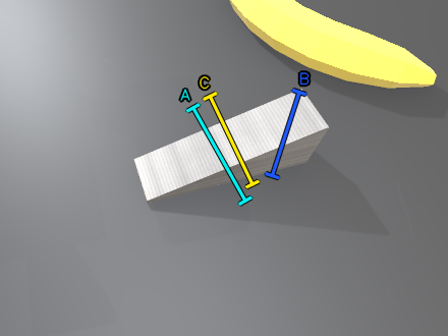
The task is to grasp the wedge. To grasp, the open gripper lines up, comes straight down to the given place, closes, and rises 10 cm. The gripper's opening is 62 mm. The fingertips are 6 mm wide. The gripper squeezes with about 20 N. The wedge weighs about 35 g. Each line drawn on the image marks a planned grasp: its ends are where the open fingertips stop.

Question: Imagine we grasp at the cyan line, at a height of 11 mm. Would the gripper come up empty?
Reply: No.
